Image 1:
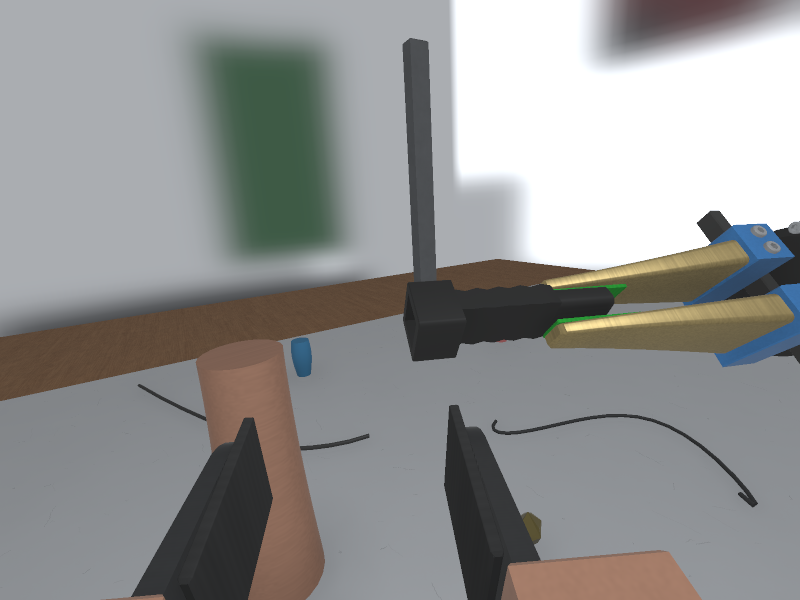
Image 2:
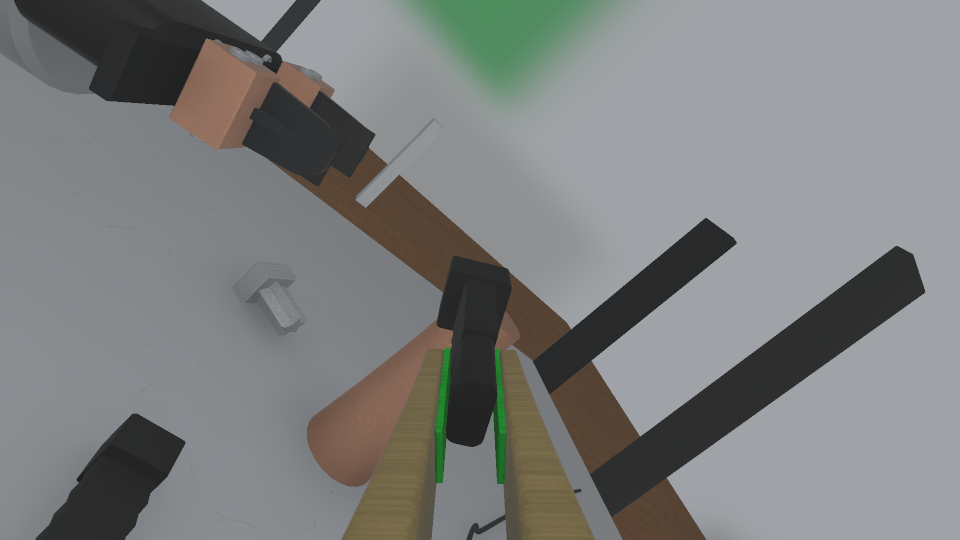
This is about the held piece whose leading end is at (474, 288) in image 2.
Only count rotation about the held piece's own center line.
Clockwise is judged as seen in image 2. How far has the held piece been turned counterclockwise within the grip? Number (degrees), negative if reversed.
-13.6

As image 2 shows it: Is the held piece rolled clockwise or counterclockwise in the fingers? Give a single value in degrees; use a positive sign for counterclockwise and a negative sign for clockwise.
-13.6
